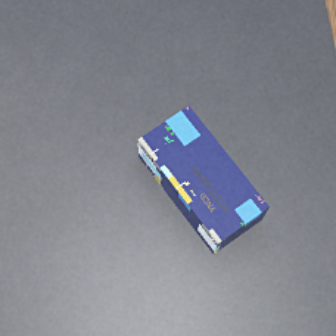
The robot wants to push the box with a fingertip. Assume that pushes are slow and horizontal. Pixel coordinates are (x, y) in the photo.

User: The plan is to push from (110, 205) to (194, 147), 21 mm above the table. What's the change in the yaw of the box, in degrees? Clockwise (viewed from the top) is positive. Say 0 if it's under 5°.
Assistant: 39
